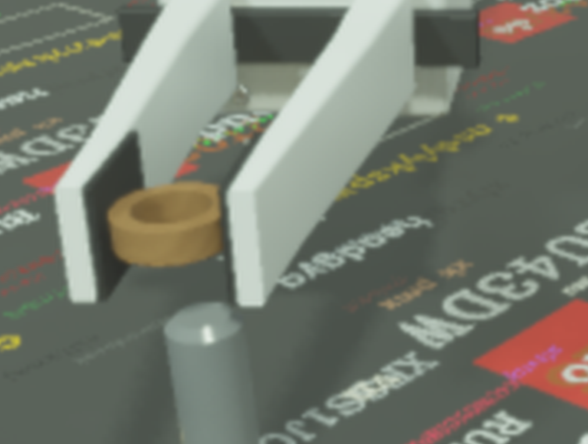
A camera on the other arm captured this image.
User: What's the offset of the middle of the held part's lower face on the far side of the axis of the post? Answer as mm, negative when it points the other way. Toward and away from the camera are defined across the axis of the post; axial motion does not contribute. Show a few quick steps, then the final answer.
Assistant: Bottom at (176, 240), post at (202, 315)
Gap along the axis ≈ 12.8 mm
Pushed straight on, it lands at (185, 301)
Its miss has a component of 16.0 px farther from the camera
Scale that way ≈ 2.41 px/mm
Offset = 16.0 / 2.41 = 6.6 mm
Final answer: 6.6
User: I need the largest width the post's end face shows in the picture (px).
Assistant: 58 px
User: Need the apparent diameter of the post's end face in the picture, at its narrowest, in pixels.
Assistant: 25 px
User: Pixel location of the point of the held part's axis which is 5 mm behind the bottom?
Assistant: (172, 215)
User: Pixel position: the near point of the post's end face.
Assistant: (204, 328)
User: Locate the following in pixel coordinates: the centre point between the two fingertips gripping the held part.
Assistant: (160, 247)
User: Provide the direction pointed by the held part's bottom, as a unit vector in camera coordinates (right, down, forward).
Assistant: [0.03, 0.91, 0.42]
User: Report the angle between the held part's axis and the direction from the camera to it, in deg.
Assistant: 66°
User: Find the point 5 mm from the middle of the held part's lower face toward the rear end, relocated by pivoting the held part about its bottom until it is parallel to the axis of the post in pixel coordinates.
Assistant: (172, 215)
